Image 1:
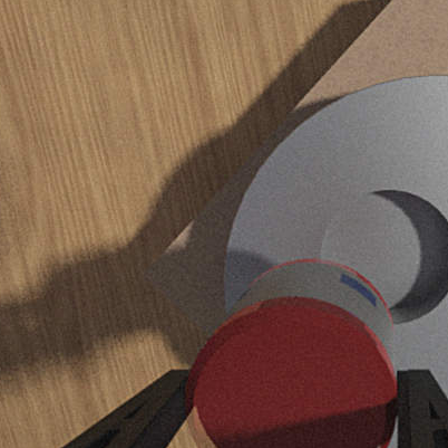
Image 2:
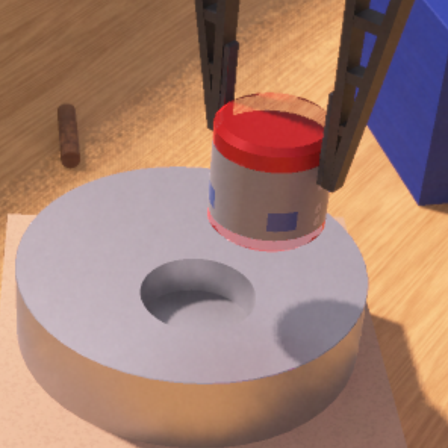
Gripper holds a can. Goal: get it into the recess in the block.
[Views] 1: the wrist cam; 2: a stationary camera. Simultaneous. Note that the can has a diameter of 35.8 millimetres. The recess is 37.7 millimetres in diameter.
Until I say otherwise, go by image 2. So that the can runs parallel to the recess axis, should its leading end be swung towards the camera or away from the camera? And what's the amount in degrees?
Away, 1 degree

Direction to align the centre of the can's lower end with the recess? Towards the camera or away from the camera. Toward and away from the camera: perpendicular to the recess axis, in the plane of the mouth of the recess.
Away

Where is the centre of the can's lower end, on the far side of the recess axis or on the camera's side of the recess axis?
Camera's side

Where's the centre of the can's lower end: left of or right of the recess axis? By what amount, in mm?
Right, 18.9 mm

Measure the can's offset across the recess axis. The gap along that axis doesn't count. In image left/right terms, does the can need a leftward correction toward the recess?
Yes

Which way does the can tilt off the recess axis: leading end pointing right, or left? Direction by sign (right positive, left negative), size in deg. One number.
0
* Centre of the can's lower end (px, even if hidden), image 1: (313, 334)
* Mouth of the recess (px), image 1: (389, 258)
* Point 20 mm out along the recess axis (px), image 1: (389, 277)
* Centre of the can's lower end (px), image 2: (265, 221)
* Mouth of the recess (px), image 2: (197, 293)
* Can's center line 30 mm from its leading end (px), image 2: (274, 137)
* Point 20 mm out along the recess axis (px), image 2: (201, 244)
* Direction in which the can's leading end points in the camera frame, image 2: [0.01, 0.82, 0.57]
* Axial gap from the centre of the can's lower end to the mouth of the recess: 33.5 mm
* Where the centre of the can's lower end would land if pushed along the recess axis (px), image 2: (255, 305)
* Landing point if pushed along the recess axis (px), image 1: (329, 291)

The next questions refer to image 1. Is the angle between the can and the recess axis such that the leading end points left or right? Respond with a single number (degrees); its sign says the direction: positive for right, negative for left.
-1
